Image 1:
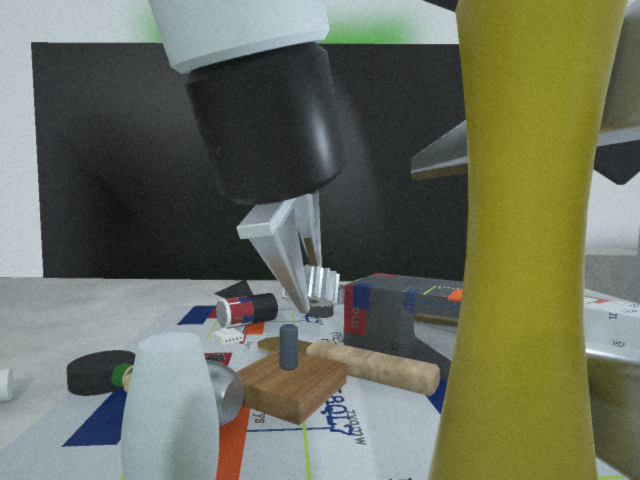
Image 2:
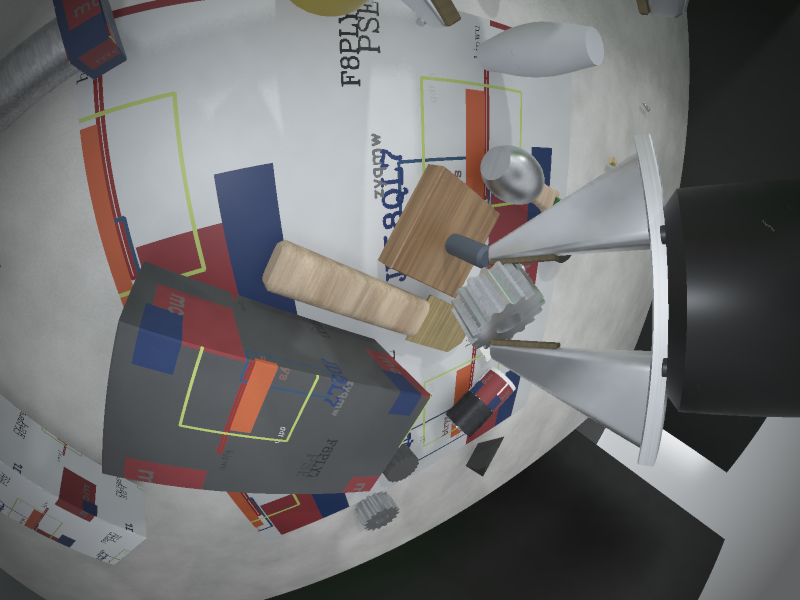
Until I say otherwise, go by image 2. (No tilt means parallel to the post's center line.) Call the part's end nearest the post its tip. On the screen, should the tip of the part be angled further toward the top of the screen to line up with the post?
No
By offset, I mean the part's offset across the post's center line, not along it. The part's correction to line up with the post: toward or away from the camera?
Away
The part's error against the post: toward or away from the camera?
Toward
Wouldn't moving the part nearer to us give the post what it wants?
No
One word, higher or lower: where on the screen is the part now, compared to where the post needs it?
lower
